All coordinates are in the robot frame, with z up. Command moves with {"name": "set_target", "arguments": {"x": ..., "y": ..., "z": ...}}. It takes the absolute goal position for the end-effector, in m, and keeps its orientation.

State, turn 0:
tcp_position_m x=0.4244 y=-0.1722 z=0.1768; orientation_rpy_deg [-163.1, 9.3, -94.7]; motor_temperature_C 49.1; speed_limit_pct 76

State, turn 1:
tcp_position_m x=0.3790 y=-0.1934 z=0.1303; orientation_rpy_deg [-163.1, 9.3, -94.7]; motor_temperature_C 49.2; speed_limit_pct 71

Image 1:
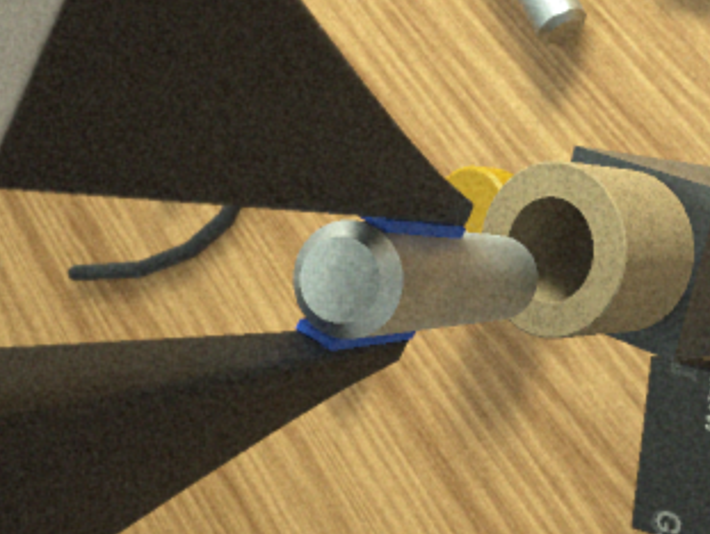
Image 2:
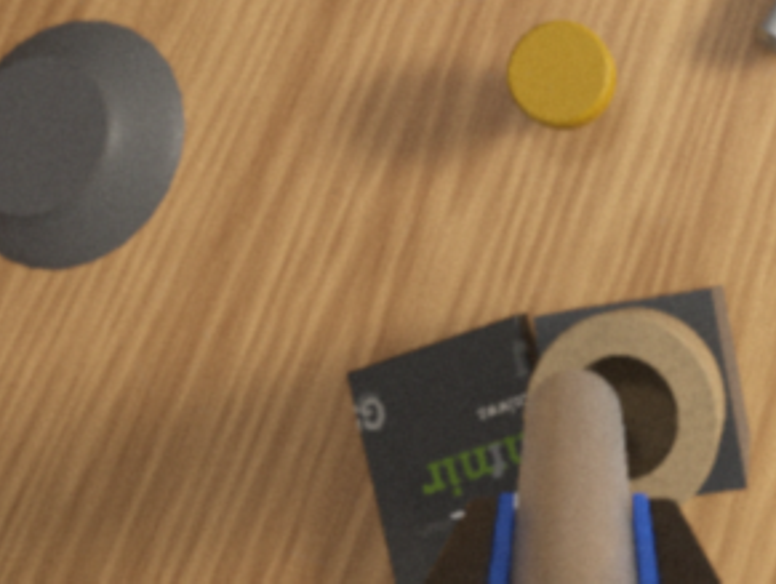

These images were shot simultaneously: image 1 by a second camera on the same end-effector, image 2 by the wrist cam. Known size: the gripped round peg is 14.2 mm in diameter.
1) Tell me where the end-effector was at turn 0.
x=0.4244 y=-0.1722 z=0.1768
